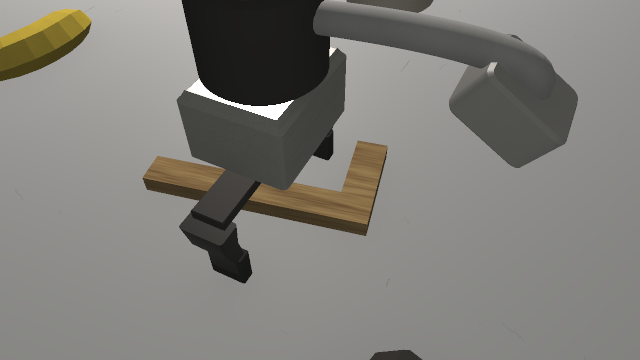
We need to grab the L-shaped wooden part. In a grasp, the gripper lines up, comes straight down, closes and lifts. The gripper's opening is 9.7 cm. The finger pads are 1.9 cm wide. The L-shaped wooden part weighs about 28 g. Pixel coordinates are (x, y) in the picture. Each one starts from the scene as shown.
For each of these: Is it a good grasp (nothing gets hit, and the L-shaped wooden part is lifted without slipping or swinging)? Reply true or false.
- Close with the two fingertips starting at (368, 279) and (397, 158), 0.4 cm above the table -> false
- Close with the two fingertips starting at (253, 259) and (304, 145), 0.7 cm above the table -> true
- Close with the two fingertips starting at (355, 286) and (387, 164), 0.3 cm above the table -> false
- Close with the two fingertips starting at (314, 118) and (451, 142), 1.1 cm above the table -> false
